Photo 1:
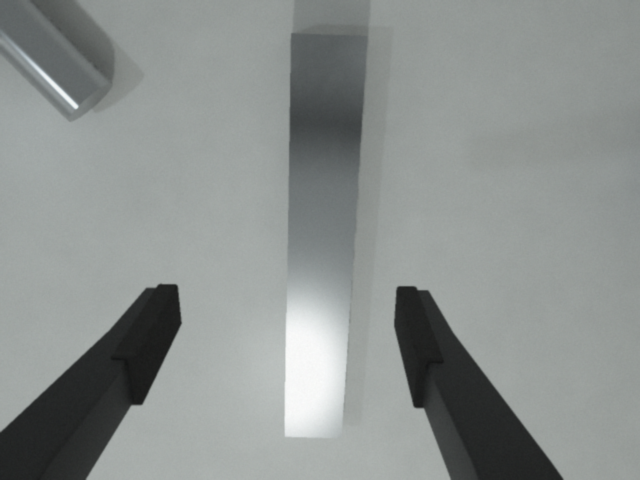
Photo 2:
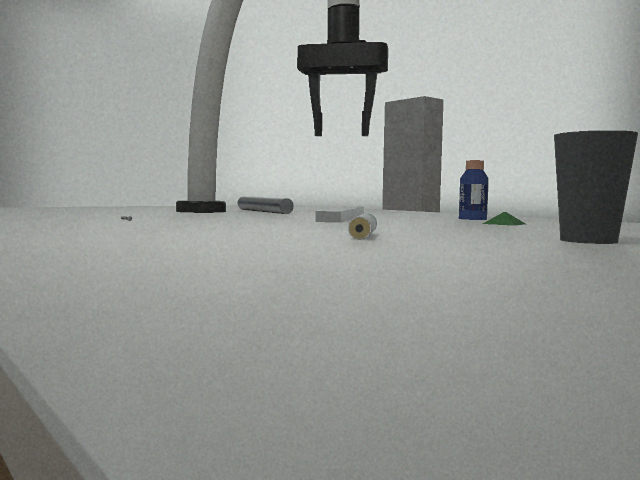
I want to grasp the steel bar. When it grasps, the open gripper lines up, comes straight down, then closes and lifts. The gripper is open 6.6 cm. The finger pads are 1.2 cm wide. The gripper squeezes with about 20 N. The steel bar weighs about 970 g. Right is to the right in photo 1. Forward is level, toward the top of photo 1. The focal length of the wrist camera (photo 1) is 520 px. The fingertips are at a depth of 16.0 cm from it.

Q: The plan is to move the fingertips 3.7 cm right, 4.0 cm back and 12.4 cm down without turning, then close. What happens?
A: A finger hits the steel bar on the way in.

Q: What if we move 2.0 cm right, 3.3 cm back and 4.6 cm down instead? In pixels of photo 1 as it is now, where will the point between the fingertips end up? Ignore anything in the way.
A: (343, 321)

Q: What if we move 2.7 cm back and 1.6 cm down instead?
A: (292, 351)

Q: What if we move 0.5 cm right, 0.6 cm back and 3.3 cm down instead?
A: (306, 277)

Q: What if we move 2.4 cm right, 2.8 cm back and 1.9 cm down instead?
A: (359, 347)

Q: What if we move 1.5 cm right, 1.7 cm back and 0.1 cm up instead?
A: (334, 353)

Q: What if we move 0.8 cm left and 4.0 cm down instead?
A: (273, 253)

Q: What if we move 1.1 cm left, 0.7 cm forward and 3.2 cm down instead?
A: (261, 246)
